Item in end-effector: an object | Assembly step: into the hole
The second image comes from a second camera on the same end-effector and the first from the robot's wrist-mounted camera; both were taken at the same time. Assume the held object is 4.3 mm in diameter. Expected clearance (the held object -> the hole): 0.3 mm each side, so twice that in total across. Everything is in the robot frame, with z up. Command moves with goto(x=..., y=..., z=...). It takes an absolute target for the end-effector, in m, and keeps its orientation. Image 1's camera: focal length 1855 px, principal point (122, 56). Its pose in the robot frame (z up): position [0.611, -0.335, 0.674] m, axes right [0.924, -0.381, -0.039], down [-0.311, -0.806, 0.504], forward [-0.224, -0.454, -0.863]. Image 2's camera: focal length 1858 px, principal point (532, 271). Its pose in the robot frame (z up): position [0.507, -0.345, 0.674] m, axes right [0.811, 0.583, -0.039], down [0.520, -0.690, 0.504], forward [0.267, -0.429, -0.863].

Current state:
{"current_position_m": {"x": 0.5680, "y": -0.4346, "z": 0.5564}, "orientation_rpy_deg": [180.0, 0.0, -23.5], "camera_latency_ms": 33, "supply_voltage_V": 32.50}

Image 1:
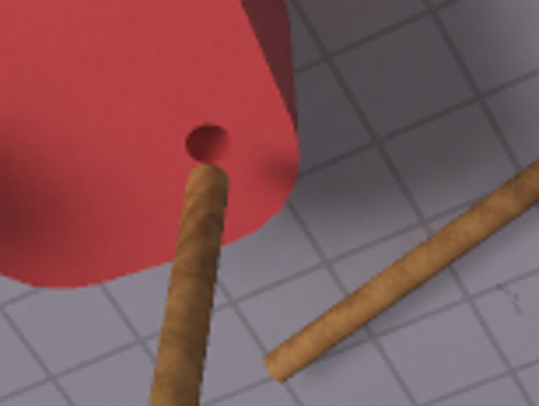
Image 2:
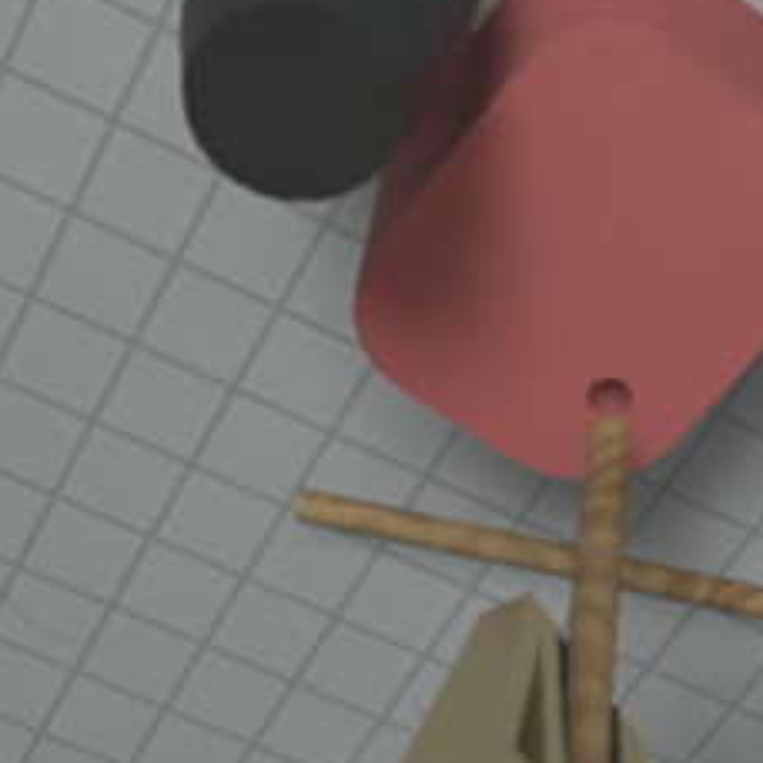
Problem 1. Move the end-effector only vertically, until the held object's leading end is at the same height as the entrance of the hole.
goto(x=0.5680, y=-0.4346, z=0.5495)
